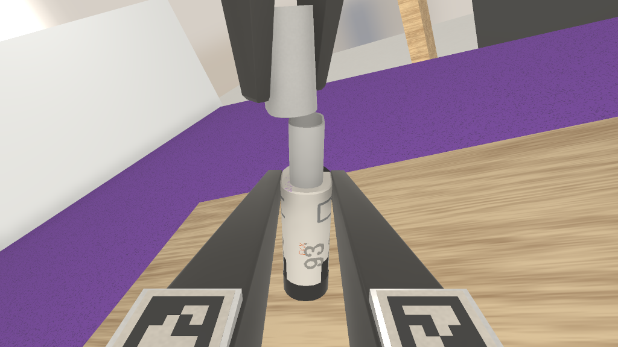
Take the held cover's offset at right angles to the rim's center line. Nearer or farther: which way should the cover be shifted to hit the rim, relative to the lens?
Nearer
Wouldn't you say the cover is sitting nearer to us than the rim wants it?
No
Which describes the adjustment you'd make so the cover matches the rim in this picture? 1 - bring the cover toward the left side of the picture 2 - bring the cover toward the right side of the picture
2
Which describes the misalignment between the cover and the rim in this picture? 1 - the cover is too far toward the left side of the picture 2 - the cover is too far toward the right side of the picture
1
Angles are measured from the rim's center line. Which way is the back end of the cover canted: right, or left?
It's canted left.
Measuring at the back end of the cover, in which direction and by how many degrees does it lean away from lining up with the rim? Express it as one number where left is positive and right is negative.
+3°
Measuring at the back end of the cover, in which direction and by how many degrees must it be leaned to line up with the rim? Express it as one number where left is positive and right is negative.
-3°
